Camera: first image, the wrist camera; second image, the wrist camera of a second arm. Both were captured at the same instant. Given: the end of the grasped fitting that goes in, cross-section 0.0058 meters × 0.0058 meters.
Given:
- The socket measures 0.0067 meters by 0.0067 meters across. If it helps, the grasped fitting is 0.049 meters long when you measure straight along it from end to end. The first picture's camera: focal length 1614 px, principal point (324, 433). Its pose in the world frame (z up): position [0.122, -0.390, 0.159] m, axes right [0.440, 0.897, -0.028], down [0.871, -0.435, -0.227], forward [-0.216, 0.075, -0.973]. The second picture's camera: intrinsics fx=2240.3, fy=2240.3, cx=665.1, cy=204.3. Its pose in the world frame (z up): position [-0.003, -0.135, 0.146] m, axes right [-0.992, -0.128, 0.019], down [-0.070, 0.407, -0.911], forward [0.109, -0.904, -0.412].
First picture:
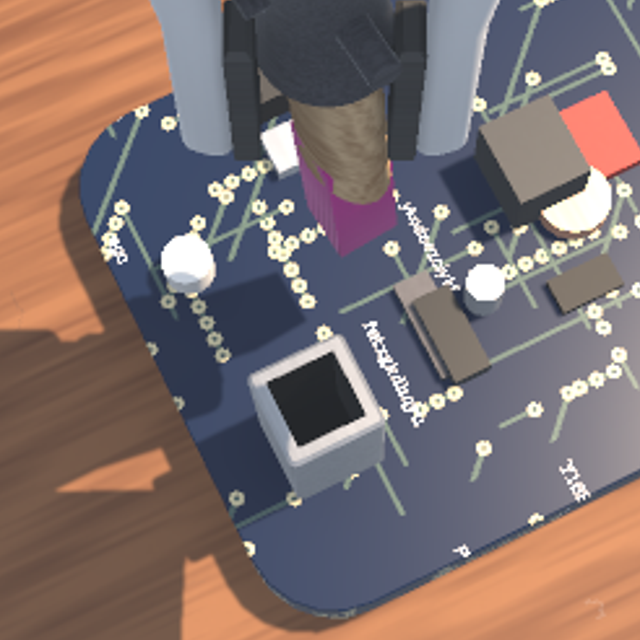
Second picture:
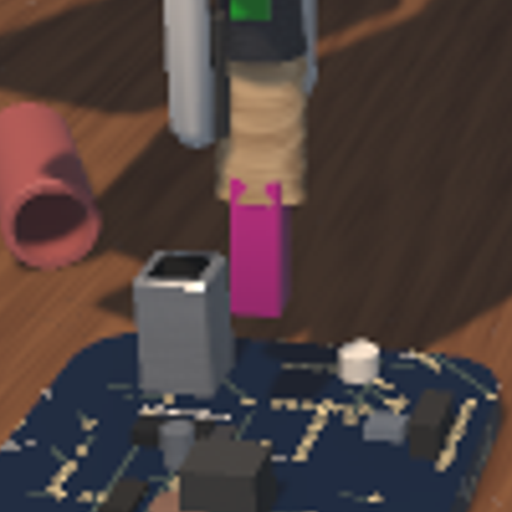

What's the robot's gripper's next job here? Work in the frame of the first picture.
Tilt the grasped fitting's tail end 2.4° right, pivoting on its tip. Turn it 4.8° clockwise, as seen from its tail end. Move the grasped fitting 4.4 mm left and 16.4 mm to the near side. Then slide it straight in.
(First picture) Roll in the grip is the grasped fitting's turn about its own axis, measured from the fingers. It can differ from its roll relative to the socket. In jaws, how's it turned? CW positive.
-30.8°
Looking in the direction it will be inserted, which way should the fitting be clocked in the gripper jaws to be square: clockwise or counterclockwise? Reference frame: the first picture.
Clockwise
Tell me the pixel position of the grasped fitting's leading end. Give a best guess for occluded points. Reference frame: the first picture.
(352, 217)
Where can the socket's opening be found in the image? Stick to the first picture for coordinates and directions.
(316, 398)
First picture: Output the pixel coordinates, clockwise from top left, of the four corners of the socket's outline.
(265, 382), (333, 350), (366, 415), (298, 448)
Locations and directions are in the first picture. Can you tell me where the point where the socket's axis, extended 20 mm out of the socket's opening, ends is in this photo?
(307, 334)
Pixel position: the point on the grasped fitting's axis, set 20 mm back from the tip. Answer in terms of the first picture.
(337, 118)
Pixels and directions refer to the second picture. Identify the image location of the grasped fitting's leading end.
(260, 305)
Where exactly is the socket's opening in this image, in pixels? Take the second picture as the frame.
(180, 267)
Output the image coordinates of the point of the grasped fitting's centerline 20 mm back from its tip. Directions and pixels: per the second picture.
(260, 152)
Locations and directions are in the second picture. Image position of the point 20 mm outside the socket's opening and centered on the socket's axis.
(168, 119)
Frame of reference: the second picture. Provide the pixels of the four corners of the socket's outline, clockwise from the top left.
(163, 253), (214, 257), (197, 280), (145, 276)
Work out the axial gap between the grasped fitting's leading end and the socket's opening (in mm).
0.9
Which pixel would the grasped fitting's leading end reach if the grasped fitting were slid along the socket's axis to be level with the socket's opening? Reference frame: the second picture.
(261, 312)
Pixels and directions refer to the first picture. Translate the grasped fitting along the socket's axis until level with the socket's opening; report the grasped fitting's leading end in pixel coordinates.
(352, 220)
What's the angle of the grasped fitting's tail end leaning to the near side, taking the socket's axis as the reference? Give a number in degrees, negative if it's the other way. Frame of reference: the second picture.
-0.5
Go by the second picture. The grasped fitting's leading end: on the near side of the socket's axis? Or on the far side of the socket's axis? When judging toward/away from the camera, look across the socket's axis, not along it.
near side
